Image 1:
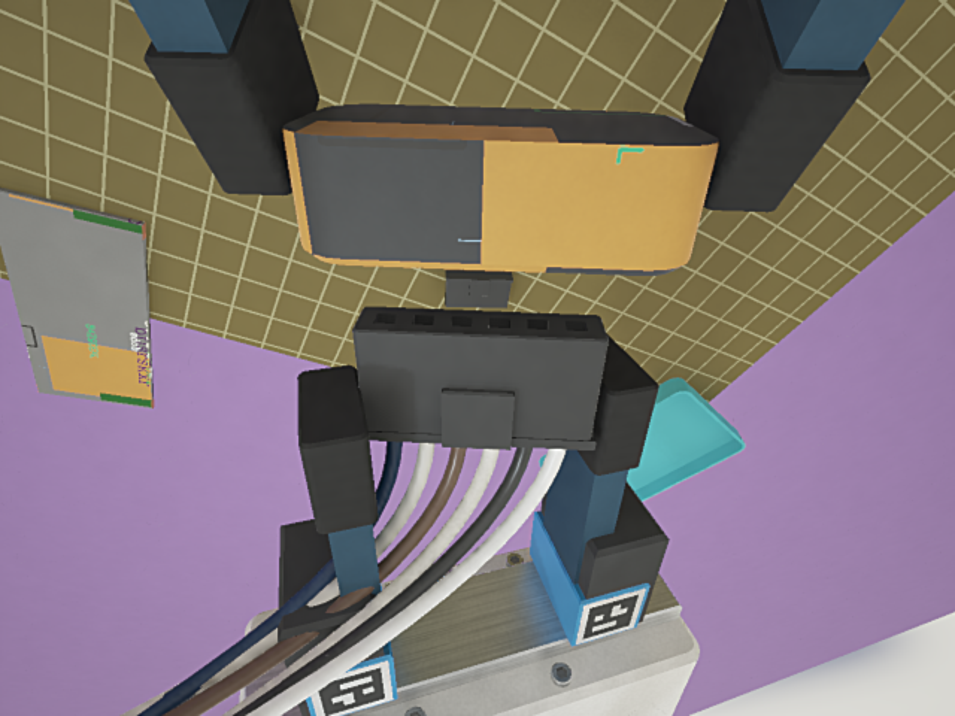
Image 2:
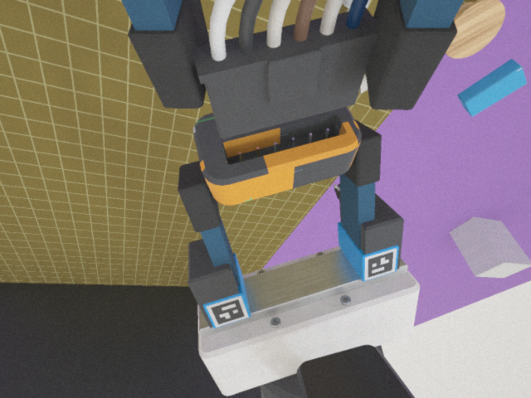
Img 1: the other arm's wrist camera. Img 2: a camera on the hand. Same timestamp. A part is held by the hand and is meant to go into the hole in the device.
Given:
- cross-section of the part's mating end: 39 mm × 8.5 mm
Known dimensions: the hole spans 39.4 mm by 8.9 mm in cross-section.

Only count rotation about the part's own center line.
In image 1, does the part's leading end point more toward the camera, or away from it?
toward
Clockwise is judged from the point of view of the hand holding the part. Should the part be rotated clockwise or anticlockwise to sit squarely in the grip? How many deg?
19° clockwise
